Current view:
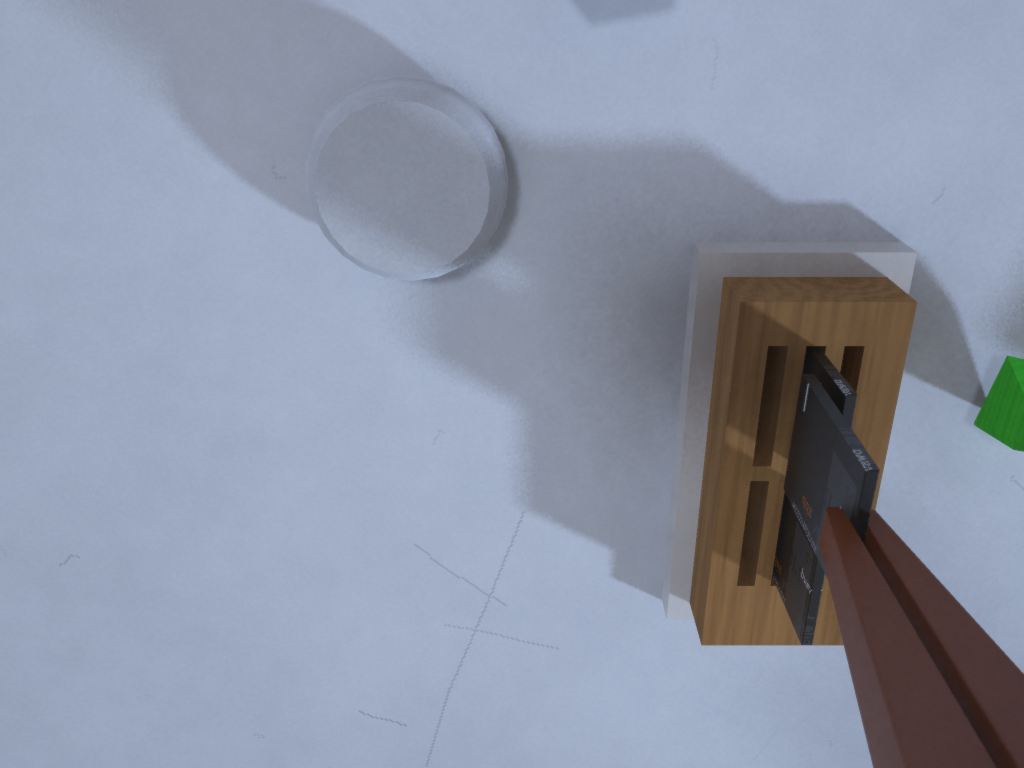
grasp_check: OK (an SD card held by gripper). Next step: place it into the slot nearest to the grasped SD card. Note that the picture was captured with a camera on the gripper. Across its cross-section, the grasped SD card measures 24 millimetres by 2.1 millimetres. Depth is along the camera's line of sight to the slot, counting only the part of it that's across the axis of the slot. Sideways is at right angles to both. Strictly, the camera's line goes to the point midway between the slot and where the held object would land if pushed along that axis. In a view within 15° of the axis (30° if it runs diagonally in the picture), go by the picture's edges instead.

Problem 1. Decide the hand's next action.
Move the SD card 2.1 mm left and 2.0 mm toward the camera. Then guide it straight in.
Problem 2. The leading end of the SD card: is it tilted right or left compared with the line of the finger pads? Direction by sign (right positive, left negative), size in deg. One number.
0
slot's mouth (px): [769, 408]
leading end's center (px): [797, 432]
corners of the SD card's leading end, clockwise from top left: [801, 373], [813, 373], [794, 488], [783, 488]
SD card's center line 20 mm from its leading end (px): [833, 494]
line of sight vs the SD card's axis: 34°
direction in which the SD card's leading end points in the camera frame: [0.00, -0.45, 0.89]
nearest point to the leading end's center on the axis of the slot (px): [782, 430]
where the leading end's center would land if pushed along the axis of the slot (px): [784, 410]
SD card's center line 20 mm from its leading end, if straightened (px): [833, 490]
